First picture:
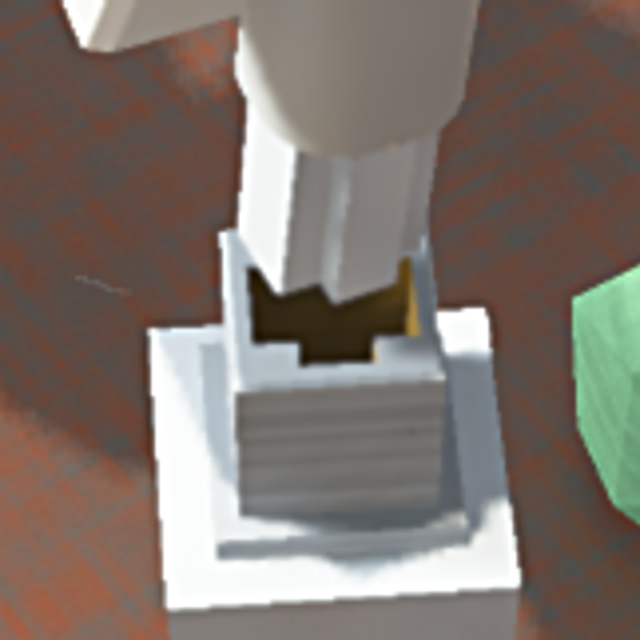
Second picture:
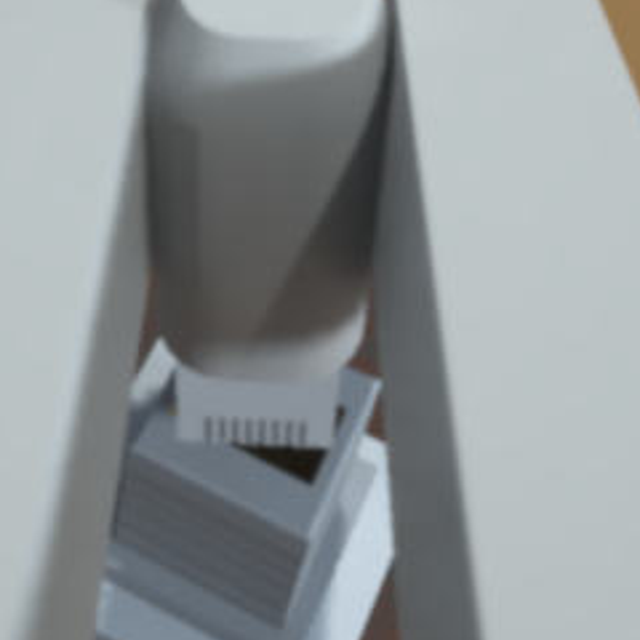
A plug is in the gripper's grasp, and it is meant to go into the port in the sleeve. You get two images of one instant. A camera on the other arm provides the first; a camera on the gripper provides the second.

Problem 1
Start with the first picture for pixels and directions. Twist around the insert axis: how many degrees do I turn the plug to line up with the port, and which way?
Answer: 23°, clockwise

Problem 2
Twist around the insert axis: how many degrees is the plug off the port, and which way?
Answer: 23°, counterclockwise

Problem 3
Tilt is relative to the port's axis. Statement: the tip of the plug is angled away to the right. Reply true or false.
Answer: false

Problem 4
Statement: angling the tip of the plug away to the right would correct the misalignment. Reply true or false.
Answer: true

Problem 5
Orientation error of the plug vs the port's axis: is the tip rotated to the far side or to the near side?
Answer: Near side

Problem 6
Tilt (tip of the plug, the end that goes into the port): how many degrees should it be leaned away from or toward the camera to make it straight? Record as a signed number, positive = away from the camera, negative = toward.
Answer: 4°

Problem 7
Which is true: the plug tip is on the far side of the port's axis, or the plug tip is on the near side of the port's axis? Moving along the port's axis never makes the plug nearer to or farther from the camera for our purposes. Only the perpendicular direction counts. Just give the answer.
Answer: Far side

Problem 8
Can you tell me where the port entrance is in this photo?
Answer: (331, 300)

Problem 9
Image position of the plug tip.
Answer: (329, 243)

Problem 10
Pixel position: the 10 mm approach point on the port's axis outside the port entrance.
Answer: (332, 209)

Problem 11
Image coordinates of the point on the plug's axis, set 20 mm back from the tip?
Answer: (355, 29)

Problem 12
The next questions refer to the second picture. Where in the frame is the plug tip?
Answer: (256, 404)

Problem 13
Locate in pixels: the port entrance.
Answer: (259, 411)

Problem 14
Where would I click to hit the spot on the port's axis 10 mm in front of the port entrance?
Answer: (276, 342)

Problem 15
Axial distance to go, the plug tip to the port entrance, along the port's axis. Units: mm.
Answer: 4 mm

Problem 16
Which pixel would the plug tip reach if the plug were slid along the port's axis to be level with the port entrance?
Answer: (249, 431)

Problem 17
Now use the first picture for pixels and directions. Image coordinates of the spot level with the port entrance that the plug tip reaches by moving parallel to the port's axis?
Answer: (329, 280)

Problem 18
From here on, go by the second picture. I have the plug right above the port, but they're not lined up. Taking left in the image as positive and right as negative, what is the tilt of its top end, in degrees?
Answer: 6°

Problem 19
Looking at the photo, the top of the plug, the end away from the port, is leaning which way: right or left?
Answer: left
